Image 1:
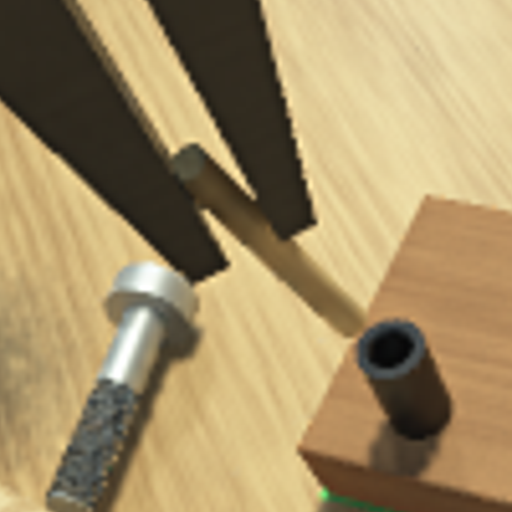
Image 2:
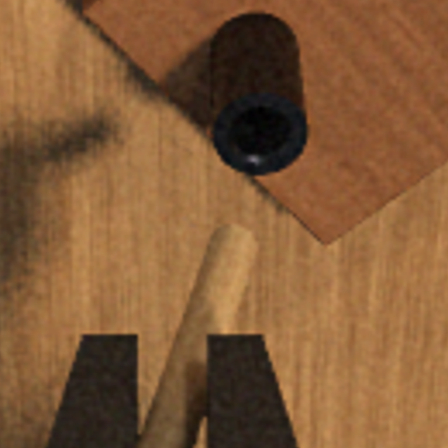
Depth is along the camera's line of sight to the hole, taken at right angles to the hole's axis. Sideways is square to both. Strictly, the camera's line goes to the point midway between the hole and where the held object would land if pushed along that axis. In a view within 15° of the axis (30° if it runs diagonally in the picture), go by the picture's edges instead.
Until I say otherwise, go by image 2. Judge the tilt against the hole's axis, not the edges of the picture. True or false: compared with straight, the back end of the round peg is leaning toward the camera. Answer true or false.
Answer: true
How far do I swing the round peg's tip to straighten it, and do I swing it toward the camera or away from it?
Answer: 2°, toward the camera
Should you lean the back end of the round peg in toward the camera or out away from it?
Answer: away
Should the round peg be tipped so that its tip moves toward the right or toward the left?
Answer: Its tip should move toward the left.
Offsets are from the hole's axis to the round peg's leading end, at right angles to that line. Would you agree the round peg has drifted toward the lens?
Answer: No
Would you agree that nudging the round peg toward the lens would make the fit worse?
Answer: No
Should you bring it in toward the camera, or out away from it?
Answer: In toward the camera
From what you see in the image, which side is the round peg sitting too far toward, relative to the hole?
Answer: The left
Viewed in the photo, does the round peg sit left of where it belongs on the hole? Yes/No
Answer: Yes
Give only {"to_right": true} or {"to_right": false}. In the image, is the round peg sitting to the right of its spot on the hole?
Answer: {"to_right": false}
